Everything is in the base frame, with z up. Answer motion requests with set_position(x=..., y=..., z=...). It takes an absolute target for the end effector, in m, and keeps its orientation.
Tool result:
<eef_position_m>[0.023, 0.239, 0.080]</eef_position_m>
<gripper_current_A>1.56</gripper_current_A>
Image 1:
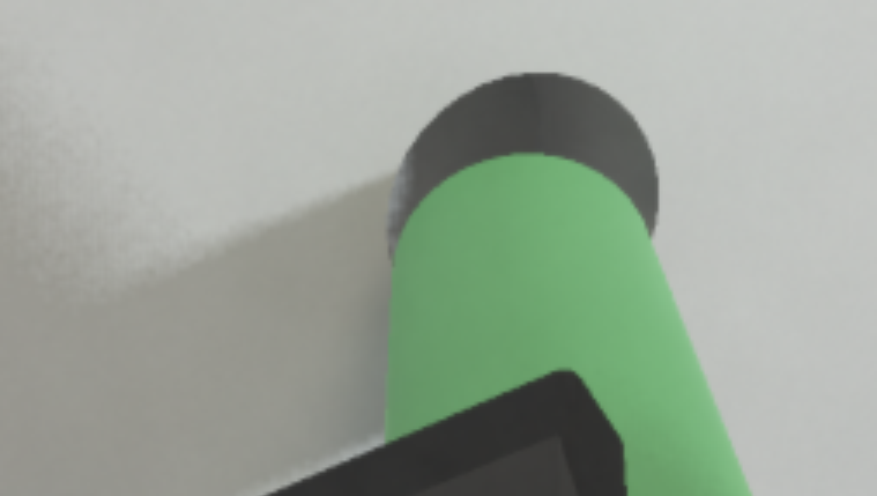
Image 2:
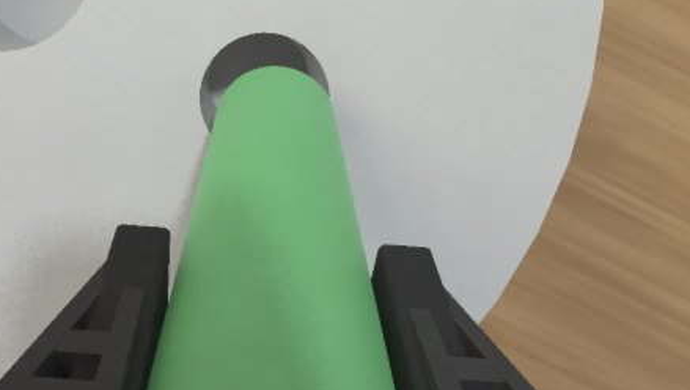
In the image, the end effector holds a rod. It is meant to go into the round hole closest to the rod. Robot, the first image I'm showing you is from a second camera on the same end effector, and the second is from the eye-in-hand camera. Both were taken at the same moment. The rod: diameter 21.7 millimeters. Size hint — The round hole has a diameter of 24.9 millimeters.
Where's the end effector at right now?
[0.023, 0.239, 0.080]
